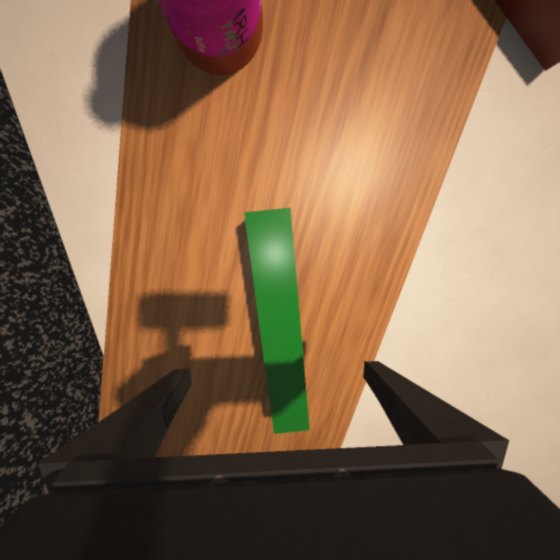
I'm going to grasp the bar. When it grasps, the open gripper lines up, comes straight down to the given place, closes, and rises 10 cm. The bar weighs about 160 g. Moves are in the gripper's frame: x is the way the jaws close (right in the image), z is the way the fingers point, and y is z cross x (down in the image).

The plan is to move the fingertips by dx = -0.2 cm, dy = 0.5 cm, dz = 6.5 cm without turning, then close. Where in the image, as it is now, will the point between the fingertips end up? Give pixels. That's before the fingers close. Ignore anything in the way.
[274, 329]

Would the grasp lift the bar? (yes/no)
yes

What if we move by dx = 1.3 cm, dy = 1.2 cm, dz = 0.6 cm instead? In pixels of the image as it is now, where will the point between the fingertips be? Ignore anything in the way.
[300, 381]

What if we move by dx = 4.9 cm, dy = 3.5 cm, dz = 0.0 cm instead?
[359, 418]

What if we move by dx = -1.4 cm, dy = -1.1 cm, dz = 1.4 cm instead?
[254, 344]

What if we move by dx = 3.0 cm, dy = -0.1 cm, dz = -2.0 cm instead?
[342, 394]
